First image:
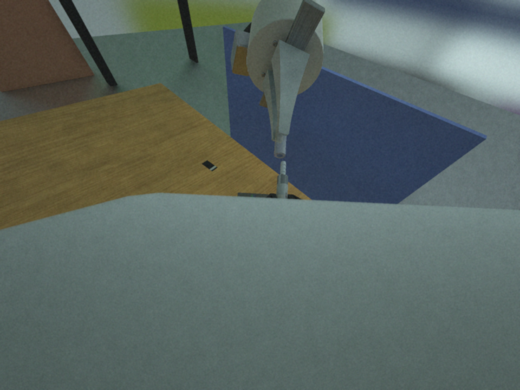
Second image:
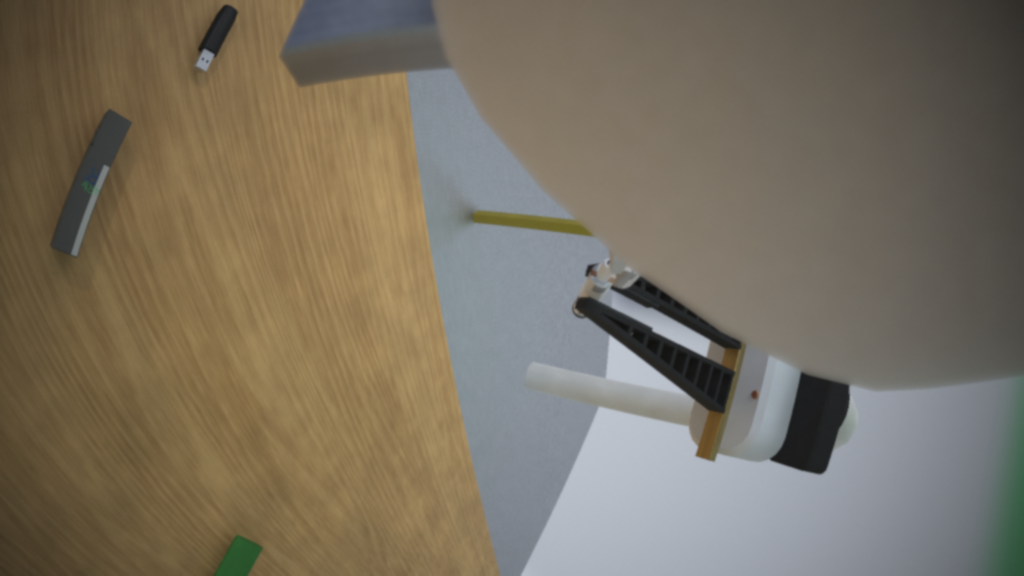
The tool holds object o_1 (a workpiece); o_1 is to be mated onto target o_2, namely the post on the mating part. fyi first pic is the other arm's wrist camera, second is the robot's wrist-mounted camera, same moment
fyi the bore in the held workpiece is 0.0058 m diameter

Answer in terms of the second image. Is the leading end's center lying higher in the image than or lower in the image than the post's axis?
lower
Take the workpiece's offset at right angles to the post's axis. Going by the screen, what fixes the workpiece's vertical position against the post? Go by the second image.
Bring it higher
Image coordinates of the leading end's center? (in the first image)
(279, 155)
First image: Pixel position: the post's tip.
(283, 162)
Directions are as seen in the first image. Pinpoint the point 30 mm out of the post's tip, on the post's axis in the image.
(284, 134)
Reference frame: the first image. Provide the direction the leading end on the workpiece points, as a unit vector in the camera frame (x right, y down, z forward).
[-0.07, 0.95, -0.29]
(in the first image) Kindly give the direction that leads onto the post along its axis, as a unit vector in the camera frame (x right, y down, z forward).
[-0.07, 0.95, -0.29]
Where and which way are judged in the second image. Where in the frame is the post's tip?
(610, 263)
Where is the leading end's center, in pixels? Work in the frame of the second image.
(621, 273)
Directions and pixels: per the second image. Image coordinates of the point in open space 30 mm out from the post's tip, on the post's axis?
(631, 230)
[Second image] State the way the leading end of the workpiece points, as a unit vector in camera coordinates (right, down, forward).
[0.02, 0.24, 0.97]
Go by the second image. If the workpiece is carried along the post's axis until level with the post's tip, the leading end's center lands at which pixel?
(618, 277)
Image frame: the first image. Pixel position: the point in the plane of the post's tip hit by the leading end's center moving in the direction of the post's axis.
(279, 159)
